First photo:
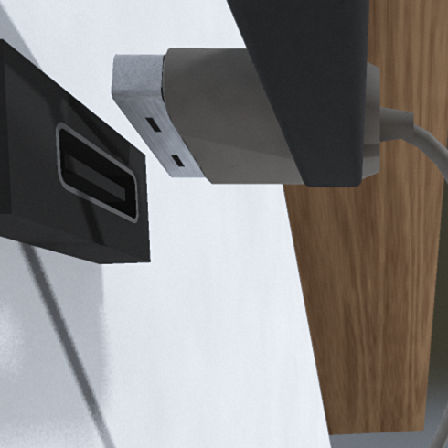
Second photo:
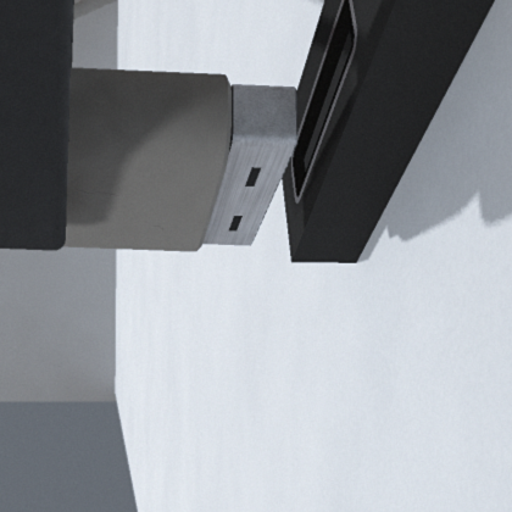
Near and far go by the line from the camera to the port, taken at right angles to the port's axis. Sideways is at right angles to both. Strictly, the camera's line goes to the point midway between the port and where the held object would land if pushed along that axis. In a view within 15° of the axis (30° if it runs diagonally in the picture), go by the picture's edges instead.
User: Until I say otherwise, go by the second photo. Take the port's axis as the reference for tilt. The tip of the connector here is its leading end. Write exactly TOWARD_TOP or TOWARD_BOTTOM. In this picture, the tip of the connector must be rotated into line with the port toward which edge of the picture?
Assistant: TOWARD_TOP
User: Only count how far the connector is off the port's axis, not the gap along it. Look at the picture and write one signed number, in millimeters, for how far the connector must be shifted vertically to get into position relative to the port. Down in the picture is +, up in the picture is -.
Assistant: -8.7 mm
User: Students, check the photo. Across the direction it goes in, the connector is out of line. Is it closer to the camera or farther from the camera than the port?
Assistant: Closer
